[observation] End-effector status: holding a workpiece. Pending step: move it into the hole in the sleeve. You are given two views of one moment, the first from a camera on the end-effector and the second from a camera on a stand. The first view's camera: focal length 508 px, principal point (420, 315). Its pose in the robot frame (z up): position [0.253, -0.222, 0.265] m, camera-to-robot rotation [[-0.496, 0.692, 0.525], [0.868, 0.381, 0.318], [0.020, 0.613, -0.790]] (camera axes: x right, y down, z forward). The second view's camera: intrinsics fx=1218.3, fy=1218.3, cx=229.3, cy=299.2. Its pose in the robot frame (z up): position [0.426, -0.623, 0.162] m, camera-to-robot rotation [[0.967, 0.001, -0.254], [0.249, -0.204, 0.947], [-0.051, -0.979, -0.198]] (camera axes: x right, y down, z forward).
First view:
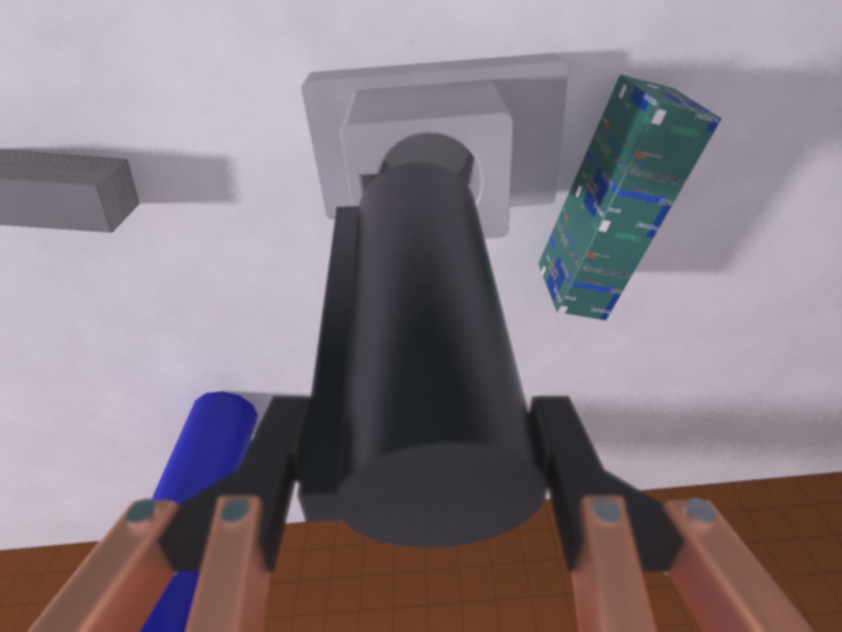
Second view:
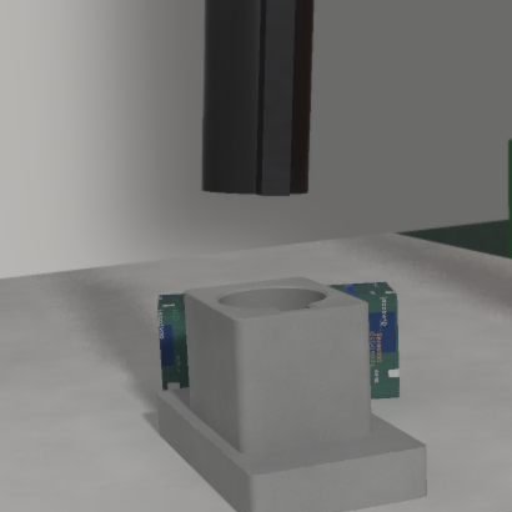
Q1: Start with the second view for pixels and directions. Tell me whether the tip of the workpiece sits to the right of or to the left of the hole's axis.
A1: left

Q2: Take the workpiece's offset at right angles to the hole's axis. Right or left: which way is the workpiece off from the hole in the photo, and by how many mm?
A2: Left, 5 mm

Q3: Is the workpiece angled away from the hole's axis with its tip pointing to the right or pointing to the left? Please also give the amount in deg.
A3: 4° left

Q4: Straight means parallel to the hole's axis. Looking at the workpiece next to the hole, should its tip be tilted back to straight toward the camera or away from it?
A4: Its tip should be tilted back away from the camera.

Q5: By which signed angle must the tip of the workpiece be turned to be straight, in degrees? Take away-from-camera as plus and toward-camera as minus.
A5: +3°

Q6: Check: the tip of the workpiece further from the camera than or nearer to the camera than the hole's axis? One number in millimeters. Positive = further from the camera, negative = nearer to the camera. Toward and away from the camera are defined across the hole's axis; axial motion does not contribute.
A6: -7

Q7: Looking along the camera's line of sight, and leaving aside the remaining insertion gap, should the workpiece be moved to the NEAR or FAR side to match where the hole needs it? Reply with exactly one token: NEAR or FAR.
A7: FAR

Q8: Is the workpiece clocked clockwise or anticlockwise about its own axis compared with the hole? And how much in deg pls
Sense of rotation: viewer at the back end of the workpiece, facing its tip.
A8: 4° clockwise

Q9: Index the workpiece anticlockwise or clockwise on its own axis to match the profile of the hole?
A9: anticlockwise
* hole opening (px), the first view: (429, 185)
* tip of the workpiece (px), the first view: (417, 218)
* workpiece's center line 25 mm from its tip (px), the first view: (421, 263)
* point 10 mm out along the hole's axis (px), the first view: (430, 196)
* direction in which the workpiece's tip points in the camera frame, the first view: [-0.05, -0.68, 0.73]
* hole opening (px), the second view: (272, 296)
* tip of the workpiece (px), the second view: (254, 191)
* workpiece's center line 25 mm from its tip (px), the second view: (256, 123)
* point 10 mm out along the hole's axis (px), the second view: (270, 270)
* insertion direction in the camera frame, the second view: [0.05, 0.98, 0.20]
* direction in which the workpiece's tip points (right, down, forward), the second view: [-0.02, 0.99, 0.15]
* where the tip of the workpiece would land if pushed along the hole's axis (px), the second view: (259, 300)
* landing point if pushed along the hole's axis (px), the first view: (415, 169)

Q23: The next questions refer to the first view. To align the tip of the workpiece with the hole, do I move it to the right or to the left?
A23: right

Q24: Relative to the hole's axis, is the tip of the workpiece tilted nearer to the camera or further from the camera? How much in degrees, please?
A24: 5° nearer

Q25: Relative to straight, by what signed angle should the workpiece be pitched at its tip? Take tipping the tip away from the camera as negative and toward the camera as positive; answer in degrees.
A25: -5°
